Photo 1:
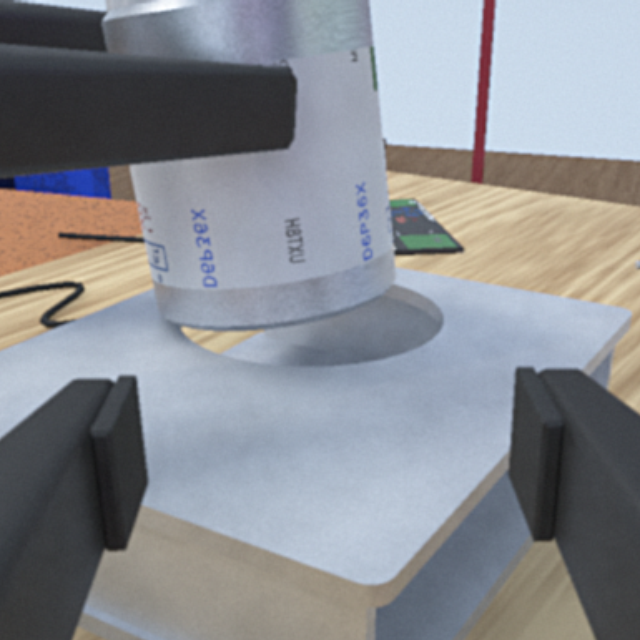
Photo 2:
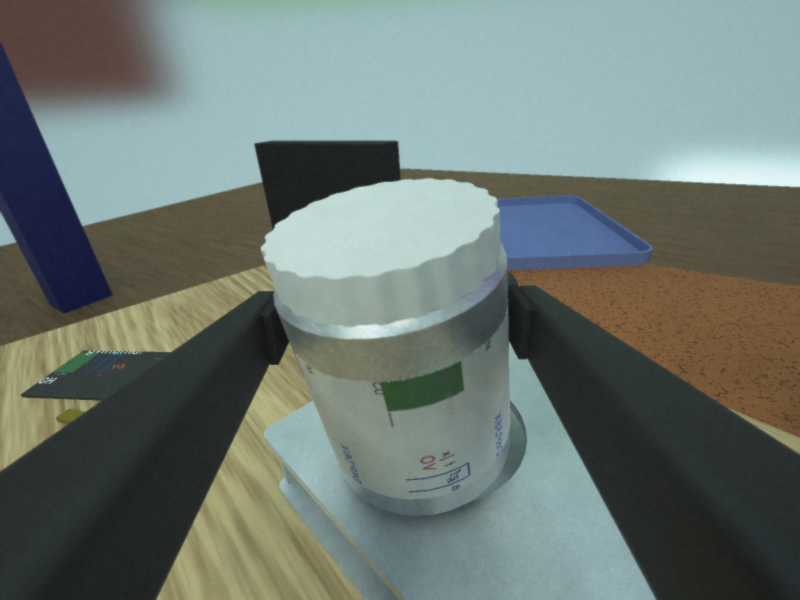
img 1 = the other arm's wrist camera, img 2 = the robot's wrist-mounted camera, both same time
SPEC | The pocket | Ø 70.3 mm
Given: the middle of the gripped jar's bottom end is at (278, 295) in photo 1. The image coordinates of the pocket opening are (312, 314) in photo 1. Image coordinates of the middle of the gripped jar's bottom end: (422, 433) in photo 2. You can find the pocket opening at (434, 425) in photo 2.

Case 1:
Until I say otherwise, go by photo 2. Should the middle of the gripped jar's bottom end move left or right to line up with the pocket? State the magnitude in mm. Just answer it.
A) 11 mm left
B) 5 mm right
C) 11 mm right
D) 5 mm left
B
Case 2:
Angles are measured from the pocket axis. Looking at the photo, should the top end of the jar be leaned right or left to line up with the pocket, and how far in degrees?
Right, 5°
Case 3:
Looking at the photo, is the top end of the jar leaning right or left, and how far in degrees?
Left, 5°
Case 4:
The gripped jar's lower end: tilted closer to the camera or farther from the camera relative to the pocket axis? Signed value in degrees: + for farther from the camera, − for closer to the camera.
6
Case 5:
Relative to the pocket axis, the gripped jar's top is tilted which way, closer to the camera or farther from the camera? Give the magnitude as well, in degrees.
6 degrees closer
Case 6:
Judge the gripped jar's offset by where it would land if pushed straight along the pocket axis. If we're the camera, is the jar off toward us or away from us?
toward us
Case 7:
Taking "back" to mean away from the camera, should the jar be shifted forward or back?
back
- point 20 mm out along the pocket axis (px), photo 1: (311, 241)
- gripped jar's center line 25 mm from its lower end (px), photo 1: (264, 202)
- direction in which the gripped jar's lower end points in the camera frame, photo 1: [0.12, 0.92, 0.37]
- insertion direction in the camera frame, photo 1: [0.00, 0.90, 0.43]
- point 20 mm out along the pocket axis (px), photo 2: (432, 385)
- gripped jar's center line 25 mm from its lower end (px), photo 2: (412, 385)
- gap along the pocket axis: 4 mm
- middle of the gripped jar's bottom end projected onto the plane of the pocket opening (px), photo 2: (422, 441)
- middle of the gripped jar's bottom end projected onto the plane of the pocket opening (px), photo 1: (278, 311)
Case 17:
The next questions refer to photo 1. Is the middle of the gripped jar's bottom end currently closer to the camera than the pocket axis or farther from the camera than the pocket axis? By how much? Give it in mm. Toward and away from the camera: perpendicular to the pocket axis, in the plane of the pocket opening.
3 mm farther
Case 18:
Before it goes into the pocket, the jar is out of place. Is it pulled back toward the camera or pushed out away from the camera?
Pushed out
